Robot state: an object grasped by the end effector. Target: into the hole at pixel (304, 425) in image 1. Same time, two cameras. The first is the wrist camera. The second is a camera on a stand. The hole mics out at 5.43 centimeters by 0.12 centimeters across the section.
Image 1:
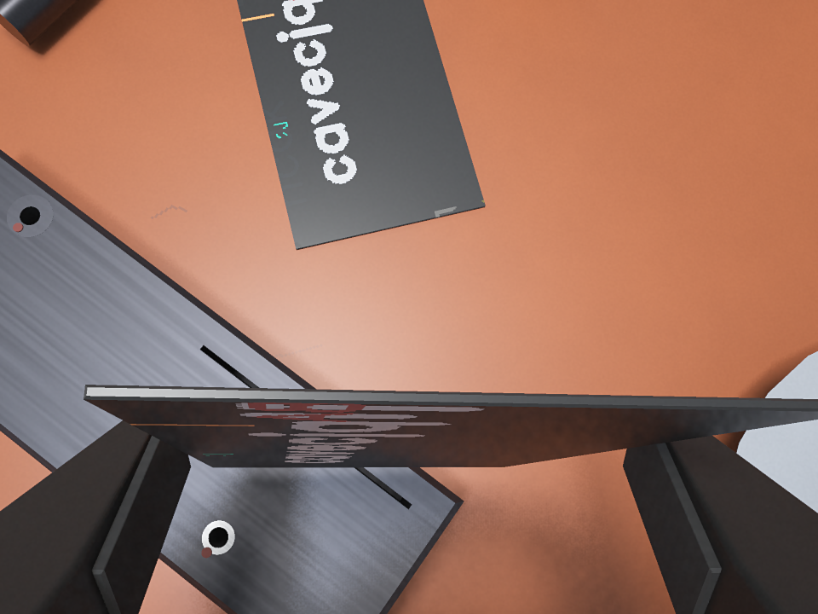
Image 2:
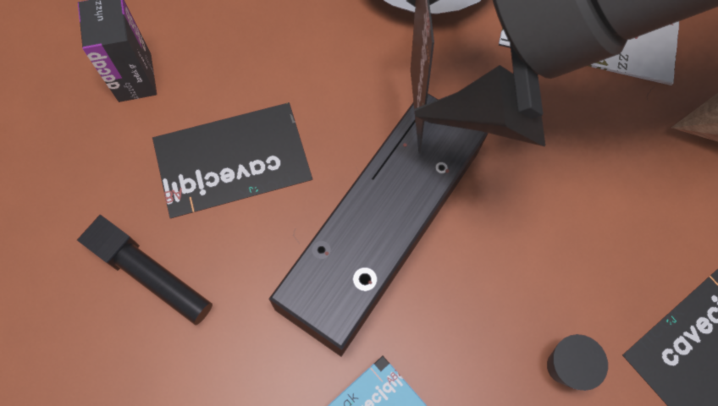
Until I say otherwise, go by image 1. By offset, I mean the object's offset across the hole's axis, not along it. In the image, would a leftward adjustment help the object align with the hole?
Yes
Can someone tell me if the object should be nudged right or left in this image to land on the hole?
It should be nudged left.
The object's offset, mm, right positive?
12 mm
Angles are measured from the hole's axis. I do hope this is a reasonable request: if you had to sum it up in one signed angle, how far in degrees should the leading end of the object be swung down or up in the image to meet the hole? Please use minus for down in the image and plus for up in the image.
+3°
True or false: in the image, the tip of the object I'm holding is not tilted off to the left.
False
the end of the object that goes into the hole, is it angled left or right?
left
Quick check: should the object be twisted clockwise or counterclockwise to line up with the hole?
clockwise
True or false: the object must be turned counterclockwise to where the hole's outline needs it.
False
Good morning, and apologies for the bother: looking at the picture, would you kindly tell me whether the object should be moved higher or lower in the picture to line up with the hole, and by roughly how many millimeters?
Higher, by 8 mm
